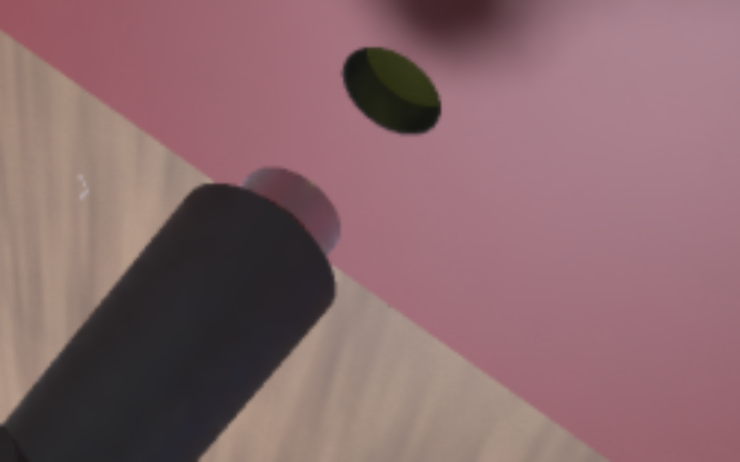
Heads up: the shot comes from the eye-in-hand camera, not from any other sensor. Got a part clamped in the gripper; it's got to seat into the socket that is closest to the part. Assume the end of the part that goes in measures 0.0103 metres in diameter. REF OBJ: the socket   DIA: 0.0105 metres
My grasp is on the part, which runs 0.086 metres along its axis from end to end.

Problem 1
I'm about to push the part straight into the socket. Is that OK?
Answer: Yes. It's lined up and straight, so guide it straight in.
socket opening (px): (390, 91)
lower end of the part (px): (294, 207)
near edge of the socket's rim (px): (413, 64)
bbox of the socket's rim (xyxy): [343, 48, 439, 133]
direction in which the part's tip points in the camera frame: [0.62, -0.67, 0.41]
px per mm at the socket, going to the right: 10.3
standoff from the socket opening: 17.5 mm
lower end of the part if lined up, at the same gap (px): (294, 207)
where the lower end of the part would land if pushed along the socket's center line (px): (391, 91)
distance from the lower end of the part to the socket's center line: 0.0 mm
